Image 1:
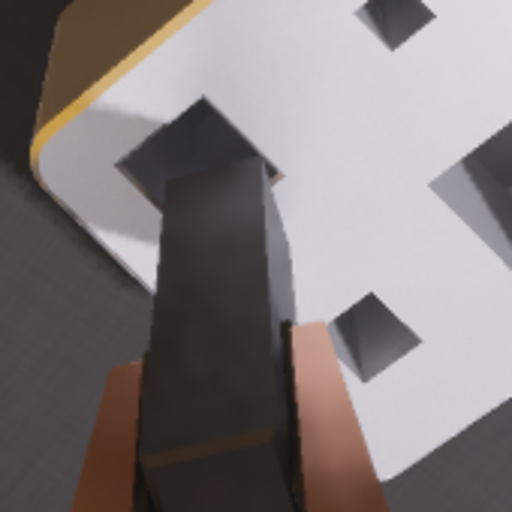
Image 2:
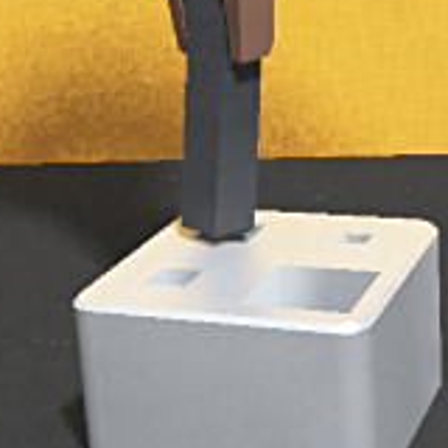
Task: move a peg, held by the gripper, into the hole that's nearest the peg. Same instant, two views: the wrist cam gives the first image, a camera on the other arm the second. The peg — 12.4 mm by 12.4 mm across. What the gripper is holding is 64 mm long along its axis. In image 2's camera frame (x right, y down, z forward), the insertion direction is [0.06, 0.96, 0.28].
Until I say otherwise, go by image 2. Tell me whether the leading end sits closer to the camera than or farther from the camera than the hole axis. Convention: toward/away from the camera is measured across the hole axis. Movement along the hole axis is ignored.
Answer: Closer
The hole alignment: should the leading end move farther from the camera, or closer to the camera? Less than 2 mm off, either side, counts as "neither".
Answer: Farther
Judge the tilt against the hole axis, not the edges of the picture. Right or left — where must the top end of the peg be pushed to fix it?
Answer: It must be pushed to the left.
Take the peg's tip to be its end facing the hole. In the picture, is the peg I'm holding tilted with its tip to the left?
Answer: Yes
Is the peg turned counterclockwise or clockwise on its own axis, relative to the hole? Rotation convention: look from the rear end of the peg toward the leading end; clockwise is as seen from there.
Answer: Clockwise
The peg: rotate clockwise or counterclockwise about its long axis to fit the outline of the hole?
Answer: Counterclockwise
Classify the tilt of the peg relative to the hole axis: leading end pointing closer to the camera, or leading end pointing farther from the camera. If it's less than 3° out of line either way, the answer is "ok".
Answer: Closer
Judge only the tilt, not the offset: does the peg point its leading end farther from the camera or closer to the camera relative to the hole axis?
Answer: Closer
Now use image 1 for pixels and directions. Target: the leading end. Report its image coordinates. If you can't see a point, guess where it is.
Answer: (227, 211)
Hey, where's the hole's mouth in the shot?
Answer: (199, 170)
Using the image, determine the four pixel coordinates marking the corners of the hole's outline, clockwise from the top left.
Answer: (119, 165), (202, 98), (279, 175), (195, 240)
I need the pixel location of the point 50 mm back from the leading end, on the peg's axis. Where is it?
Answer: (228, 422)
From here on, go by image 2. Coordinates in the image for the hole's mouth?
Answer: (228, 230)
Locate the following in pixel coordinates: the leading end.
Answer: (217, 230)
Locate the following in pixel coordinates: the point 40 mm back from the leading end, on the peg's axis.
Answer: (224, 62)
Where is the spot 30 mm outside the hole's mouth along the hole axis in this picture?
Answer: (219, 110)
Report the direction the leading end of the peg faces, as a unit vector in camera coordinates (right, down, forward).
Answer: [-0.05, 0.98, 0.20]
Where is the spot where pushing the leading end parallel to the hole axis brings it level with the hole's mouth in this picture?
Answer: (217, 238)
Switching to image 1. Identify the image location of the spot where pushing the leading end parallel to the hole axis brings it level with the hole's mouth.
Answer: (227, 202)
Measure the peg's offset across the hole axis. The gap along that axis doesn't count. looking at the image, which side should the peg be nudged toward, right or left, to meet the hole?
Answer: left
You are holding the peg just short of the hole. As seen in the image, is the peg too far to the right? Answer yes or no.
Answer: Yes
